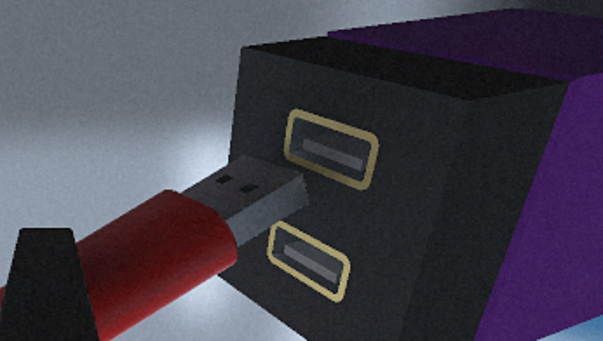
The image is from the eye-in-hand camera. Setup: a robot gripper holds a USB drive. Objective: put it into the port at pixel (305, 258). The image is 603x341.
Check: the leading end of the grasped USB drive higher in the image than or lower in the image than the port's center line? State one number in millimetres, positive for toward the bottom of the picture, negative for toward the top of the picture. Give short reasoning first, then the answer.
Tip at (276, 176), port at (305, 258)
Gap along the axis ≈ 3.1 mm
Pushed straight in, it lands at (294, 172)
Its miss has a component of 86.2 px toward the top of the picture
Scale that way ≈ 7.46 px/mm
Offset = 86.2 / 7.46 = 11.6 mm
Answer: -11.6
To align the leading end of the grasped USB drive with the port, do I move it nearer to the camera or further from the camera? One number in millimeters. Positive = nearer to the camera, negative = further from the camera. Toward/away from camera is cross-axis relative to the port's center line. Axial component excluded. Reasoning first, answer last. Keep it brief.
Tip at (276, 176), port at (305, 258)
Gap along the axis ≈ 3.1 mm
Pushed straight in, it lands at (294, 172)
Its miss has a component of 9.9 px nearer to the camera
Scale that way ≈ 5.37 px/mm
Offset = 9.9 / 5.37 = 1.8 mm
Answer: -1.8
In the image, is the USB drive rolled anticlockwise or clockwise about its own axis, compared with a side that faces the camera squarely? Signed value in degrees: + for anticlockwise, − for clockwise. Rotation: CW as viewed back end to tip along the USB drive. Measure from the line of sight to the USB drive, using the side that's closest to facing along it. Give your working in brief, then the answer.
Across its tip, its midline runs from (271, 161) to (280, 191)
Square to the camera, that would run from (266, 162) to (285, 191)
So it's rolled about 31° clockwise
Answer: -31
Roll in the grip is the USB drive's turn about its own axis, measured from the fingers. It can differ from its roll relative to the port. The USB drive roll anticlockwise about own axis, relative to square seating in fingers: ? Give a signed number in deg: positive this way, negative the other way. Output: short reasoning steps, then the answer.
Across its tip, its midline runs from (271, 161) to (280, 191)
Square in the fingers, that would run from (273, 162) to (278, 190)
So it's rolled about 7° anticlockwise
Answer: 7
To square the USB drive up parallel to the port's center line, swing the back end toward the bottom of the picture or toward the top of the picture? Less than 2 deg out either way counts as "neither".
up
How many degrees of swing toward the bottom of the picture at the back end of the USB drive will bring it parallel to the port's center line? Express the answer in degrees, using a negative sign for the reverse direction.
-17
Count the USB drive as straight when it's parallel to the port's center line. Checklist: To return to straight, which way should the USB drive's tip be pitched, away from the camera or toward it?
The tip should be pitched 12° away from the camera.
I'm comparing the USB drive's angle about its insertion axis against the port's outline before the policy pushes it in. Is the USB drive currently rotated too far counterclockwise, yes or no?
Yes.
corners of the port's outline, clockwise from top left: (276, 224), (344, 262), (337, 295), (271, 255)
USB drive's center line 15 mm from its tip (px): (181, 234)
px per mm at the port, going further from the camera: 5.3
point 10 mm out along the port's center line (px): (245, 275)
